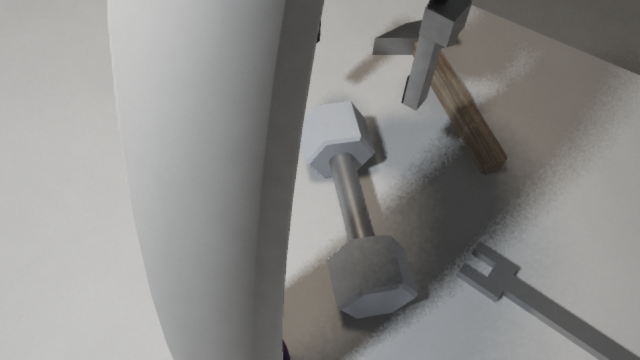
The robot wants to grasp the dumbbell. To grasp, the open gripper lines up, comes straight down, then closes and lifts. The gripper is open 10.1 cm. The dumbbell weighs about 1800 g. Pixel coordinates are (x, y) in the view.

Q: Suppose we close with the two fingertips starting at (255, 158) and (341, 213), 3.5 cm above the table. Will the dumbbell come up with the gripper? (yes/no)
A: no
